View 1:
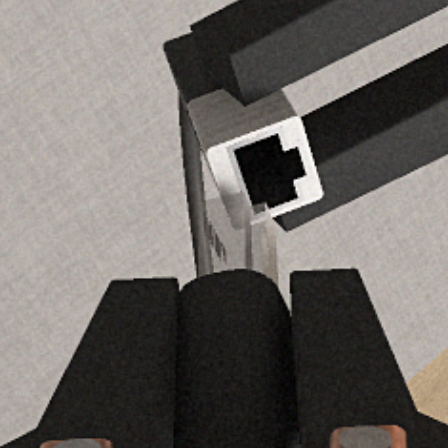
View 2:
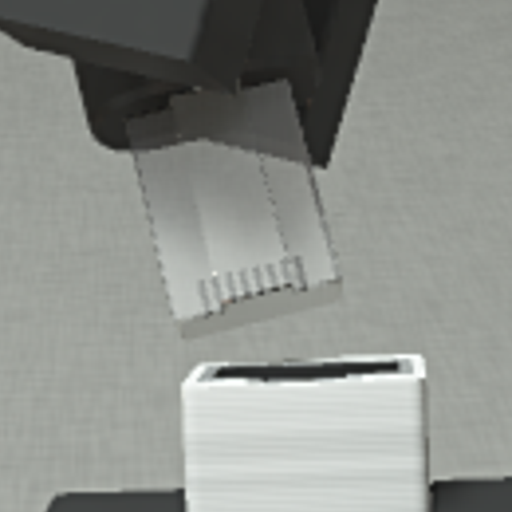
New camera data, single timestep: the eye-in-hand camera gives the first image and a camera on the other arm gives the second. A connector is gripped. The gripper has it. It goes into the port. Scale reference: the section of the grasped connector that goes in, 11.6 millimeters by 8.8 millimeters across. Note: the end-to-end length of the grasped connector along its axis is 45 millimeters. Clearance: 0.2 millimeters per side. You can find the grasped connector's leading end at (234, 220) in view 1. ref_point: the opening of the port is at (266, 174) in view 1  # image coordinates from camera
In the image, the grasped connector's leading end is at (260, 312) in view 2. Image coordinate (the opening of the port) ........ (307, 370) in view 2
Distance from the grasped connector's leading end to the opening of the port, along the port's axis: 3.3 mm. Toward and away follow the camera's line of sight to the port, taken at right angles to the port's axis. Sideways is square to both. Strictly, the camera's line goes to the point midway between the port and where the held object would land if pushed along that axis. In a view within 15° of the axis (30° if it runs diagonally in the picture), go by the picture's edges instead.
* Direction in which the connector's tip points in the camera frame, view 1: [-0.02, -0.70, 0.72]
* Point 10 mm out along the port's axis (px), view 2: (301, 217)
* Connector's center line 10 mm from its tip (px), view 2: (225, 176)
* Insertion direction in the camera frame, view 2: [0.04, 1.00, 0.03]
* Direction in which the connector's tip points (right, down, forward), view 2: [0.26, 0.93, -0.25]
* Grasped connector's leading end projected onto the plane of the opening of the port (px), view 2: (262, 360)
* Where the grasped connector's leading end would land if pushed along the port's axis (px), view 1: (229, 208)

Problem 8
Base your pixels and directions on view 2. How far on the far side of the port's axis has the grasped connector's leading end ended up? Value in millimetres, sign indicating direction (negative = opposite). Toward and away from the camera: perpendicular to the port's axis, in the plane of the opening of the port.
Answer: 7.0

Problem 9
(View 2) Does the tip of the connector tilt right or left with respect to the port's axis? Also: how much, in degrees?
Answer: 12° right

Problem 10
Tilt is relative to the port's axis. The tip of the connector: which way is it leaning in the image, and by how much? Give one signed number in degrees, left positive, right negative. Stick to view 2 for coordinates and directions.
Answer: -12°

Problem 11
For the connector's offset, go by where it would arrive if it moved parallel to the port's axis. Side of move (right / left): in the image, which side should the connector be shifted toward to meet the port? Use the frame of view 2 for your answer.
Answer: Right

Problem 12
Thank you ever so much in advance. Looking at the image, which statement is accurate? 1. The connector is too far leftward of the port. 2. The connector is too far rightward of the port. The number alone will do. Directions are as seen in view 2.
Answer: 1

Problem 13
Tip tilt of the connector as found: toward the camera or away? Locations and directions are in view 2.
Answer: As found, the tip is tilted 17° toward the camera.

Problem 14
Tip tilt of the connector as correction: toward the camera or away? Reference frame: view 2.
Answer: As correction, the tip should be tilted 17° away from the camera.

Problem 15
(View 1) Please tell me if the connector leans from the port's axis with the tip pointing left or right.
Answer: Right

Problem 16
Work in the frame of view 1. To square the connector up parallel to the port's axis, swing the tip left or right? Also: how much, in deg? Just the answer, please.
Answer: 17° left
